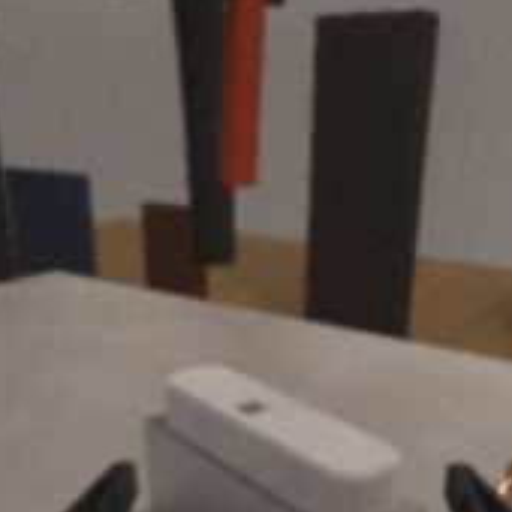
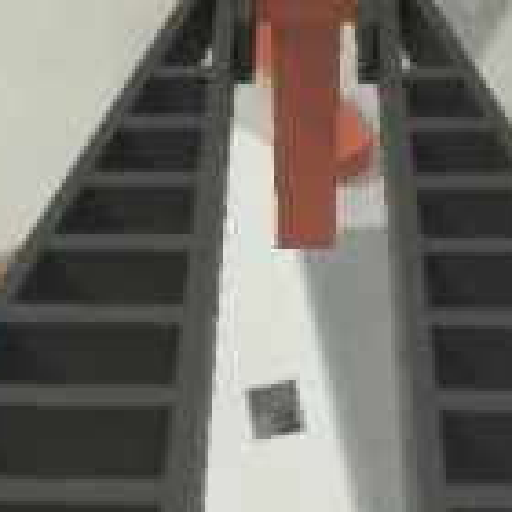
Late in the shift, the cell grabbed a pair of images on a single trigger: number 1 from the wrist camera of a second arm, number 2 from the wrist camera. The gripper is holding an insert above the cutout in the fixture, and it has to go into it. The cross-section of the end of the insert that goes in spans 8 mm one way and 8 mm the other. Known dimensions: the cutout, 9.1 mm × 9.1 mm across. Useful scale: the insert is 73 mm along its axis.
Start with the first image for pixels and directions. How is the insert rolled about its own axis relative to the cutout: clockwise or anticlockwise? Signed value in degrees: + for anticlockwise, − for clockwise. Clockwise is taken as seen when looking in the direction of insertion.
-12.3
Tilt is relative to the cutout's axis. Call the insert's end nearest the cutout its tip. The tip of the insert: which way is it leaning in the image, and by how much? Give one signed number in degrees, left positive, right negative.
2.5°
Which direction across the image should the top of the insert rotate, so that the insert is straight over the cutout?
Left
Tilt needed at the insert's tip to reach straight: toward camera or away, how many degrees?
Toward, 4.7°
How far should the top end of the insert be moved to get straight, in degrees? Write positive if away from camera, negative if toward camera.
+4.7°
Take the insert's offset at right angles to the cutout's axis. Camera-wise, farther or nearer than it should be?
Nearer
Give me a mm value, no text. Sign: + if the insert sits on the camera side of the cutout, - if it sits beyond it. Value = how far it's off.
3
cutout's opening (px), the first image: [250, 407]
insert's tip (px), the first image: [238, 184]
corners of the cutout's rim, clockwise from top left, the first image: [231, 406], [252, 399], [269, 408], [248, 414]
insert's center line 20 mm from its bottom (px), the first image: [241, 110]
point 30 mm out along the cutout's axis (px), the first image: [250, 321]
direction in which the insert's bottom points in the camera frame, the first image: [-0.06, 0.87, 0.49]
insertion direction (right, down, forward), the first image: [-0.01, 0.91, 0.42]
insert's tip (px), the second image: [305, 222]
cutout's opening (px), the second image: [276, 409]
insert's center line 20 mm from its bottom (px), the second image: [306, 141]
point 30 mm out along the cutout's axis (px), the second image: [274, 346]
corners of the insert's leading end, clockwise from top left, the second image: [277, 197], [334, 197], [334, 249], [276, 248]
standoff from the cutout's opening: 72 mm
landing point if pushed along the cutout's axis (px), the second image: [303, 401]
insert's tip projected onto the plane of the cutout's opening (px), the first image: [239, 411]
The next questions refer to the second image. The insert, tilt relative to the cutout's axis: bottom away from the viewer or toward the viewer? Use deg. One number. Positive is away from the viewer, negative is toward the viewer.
-5.4
